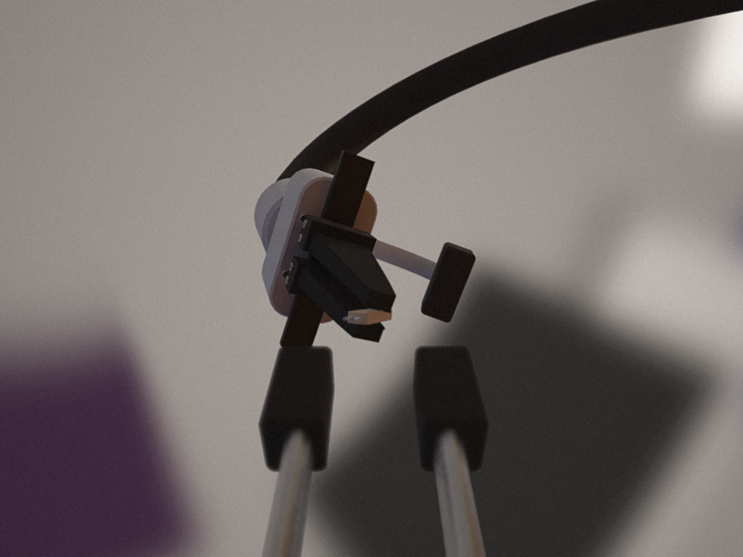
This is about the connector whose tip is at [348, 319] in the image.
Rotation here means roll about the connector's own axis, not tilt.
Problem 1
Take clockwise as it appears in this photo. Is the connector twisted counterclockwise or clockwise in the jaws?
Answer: counterclockwise

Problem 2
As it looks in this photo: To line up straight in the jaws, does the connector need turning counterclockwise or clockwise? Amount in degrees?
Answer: clockwise, 20.8°
